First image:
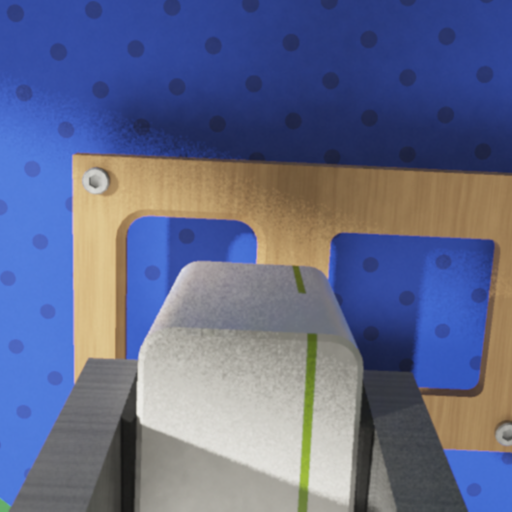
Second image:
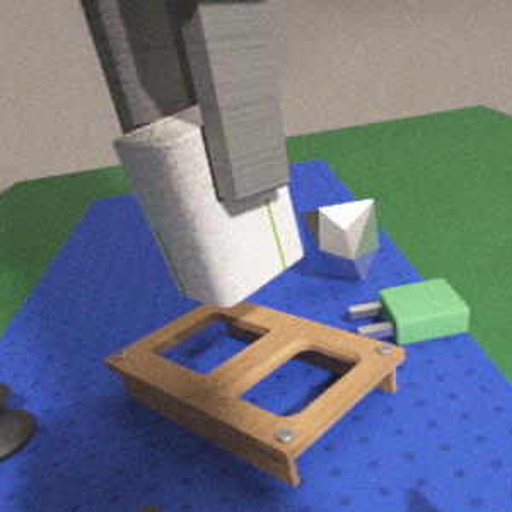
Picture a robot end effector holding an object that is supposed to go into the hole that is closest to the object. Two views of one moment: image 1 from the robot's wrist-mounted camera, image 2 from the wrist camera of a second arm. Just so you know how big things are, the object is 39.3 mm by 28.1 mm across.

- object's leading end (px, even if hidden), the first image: (249,365)
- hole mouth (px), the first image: (189,306)
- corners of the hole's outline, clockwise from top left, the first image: (124,216), (258,222), (250,392), (123,386)
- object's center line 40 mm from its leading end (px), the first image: (246,456)
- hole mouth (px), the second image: (296,373)
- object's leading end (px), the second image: (242,274)
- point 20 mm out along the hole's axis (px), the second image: (286,327)
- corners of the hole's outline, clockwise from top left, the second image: (229,390), (303,337), (361,356), (288,417)
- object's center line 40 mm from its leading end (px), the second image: (200,149)
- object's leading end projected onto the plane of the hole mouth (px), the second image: (266,365)
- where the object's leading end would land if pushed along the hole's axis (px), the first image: (252,302)

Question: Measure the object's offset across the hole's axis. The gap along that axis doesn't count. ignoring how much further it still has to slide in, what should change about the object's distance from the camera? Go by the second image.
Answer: make it closer

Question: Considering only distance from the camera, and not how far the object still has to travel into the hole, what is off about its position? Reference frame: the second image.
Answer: It is too far from the camera

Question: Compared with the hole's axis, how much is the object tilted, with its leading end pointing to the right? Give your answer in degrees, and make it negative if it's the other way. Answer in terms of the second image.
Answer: 4

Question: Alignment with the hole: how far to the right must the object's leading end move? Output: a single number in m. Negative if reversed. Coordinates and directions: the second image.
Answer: 0.011

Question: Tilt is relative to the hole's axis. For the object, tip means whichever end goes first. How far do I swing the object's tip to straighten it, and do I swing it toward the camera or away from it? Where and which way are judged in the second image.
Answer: 3°, toward the camera

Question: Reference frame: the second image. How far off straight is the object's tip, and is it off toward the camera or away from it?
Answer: 3°, away from the camera

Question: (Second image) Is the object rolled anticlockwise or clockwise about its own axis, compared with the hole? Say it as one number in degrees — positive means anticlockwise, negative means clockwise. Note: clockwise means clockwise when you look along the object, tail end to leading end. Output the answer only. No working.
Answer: 0

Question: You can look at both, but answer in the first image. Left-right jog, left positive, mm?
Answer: 15 mm

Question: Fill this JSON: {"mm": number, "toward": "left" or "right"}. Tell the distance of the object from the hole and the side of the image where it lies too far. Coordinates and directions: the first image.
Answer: {"mm": 15, "toward": "right"}
